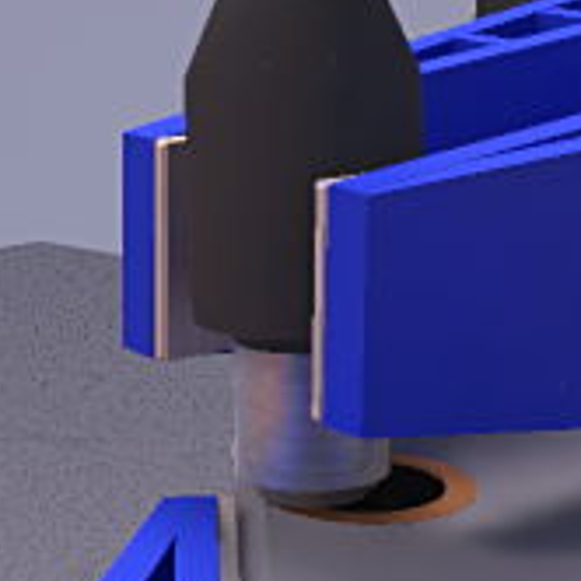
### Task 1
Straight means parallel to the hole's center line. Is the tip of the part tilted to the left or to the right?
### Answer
The tip is tilted to the right.

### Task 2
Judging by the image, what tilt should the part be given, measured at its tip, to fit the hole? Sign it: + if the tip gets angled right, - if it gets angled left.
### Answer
-2.1°

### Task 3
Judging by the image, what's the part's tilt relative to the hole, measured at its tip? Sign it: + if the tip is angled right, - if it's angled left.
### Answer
2.1°

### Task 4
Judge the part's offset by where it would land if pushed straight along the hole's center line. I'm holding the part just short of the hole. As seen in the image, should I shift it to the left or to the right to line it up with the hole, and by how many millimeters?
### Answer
To the right, 4 mm

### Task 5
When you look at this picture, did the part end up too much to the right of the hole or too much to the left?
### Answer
left

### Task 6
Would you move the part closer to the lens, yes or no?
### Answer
No

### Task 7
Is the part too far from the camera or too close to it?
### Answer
Too close to the camera, by 3 mm.

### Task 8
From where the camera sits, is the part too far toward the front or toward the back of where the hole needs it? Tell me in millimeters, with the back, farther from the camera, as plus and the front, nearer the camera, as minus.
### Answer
-3 mm

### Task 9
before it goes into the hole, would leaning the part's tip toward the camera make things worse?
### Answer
yes

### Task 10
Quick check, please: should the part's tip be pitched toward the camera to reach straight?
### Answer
No

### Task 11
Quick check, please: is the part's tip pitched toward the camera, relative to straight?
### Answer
Yes
